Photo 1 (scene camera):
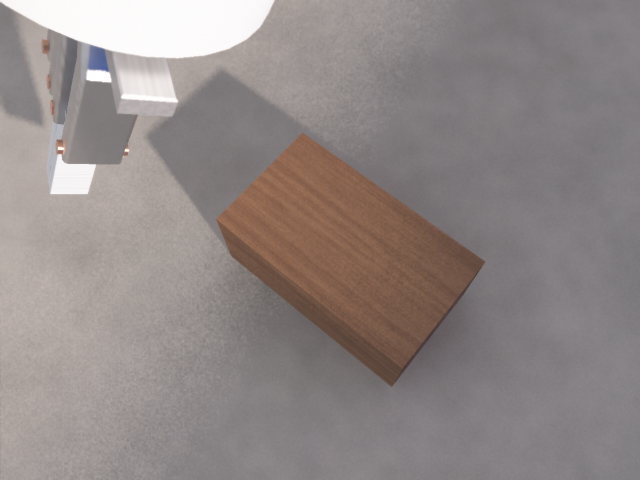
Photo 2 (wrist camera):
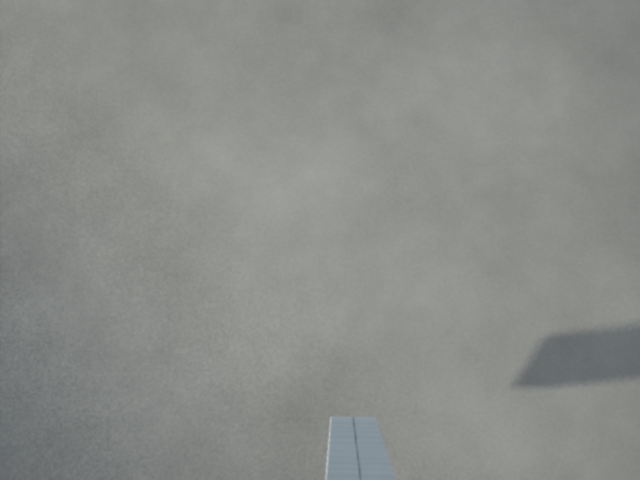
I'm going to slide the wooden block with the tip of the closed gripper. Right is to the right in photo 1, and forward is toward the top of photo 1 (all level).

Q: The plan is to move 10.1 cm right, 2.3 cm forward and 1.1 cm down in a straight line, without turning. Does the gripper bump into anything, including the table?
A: Yes
